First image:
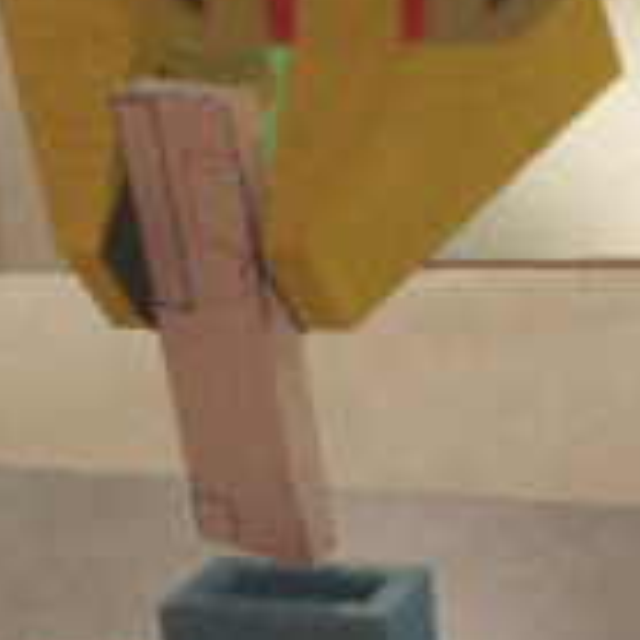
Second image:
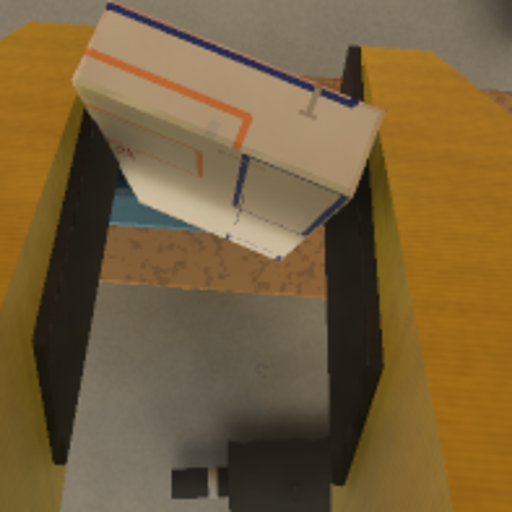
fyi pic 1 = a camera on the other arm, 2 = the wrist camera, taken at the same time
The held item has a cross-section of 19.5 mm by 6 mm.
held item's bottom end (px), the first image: (268, 545)
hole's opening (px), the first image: (296, 584)
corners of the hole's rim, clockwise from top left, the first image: (207, 591), (234, 568), (384, 577), (362, 600)
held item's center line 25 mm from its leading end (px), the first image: (236, 378)
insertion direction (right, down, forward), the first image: [0.08, 0.97, 0.24]
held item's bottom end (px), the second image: (218, 210)
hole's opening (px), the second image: (175, 161)
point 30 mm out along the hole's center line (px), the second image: (160, 166)
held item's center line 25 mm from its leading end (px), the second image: (220, 182)
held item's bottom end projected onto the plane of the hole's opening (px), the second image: (218, 208)
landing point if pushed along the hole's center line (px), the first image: (270, 566)
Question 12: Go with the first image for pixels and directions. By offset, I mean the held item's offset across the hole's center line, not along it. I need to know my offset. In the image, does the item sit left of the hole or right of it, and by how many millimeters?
Left of it, 3.2 mm
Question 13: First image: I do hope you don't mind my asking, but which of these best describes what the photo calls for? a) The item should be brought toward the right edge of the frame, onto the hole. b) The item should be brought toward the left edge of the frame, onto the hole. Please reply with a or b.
a
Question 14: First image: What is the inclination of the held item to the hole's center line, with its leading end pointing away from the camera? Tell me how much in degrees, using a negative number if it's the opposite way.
10
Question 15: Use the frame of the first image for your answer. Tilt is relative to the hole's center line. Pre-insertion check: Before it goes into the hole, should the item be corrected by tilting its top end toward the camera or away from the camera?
Its top end should be tilted 10° away from the camera.
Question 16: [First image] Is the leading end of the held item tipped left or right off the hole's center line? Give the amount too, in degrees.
5° right
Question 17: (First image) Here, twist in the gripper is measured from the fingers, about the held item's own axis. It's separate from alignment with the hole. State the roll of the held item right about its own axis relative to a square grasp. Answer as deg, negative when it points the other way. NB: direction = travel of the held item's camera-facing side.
-18
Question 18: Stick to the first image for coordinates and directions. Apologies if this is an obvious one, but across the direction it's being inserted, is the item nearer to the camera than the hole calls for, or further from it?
further
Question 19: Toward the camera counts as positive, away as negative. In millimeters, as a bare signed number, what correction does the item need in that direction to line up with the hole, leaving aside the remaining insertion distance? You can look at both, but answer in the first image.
8.0
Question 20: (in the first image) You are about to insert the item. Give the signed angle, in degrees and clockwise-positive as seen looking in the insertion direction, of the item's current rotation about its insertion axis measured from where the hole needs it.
+18°
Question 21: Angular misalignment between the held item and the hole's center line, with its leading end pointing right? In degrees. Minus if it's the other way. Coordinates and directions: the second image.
-1
